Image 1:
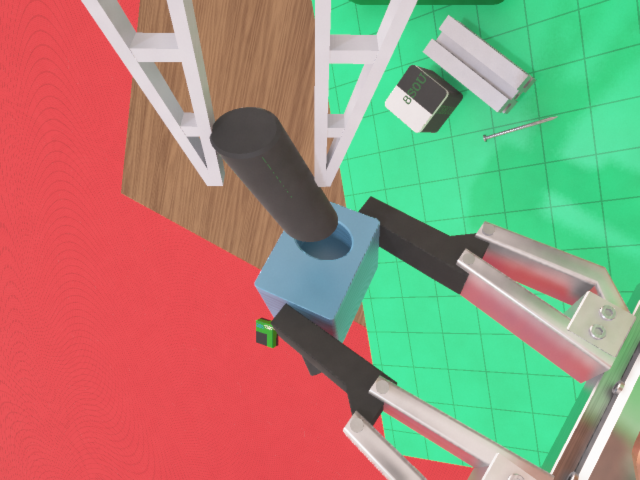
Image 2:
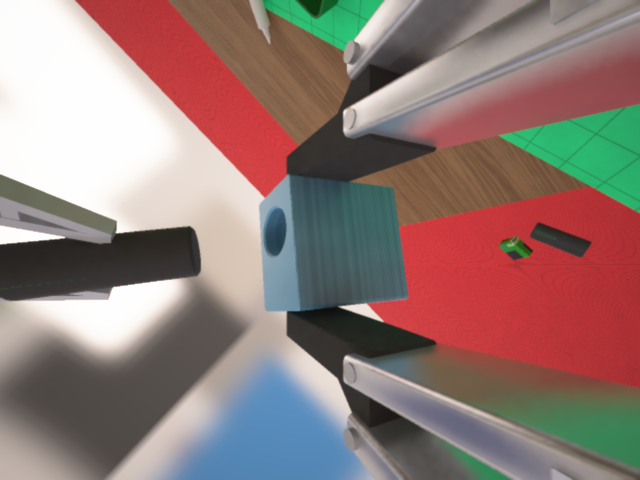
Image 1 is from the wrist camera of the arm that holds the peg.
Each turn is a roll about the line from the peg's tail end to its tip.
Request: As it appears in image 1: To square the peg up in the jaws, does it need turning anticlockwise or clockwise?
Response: anticlockwise
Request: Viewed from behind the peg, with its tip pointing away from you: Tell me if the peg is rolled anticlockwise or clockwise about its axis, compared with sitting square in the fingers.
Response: clockwise
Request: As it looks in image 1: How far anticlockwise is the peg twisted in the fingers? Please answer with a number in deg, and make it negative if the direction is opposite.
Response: -28
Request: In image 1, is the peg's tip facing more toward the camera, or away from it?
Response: away
